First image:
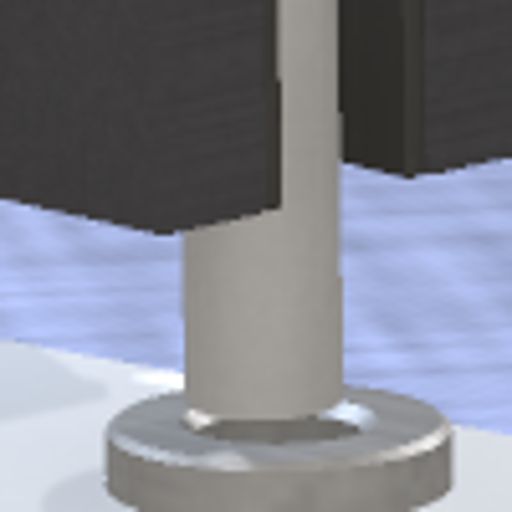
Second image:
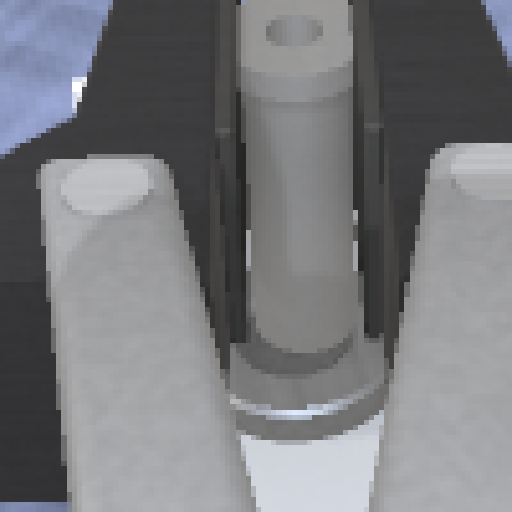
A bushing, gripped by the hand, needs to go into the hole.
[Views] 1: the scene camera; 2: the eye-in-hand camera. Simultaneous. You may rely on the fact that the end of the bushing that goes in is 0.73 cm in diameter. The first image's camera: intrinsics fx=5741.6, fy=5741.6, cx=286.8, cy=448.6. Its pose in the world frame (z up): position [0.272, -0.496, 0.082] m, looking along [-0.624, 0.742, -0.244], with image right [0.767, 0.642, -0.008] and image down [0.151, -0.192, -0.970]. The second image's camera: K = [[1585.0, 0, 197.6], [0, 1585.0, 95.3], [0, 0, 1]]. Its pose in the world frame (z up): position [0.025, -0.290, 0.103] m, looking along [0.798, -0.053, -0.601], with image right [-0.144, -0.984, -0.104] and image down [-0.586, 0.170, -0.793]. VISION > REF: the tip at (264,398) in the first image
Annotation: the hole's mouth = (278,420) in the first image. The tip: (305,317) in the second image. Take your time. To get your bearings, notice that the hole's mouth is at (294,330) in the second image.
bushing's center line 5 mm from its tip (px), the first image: (262,292)
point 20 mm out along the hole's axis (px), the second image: (273,115)
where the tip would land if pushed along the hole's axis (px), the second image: (306,329)
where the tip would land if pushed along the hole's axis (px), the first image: (264,423)

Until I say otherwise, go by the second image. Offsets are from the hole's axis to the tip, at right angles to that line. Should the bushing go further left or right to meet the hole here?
left

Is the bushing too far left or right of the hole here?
right

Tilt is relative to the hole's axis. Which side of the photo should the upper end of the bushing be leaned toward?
The left.

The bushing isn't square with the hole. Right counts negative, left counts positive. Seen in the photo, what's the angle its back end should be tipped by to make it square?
2°

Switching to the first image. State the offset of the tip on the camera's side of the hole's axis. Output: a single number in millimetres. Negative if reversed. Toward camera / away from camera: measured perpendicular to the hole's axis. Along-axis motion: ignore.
0.6
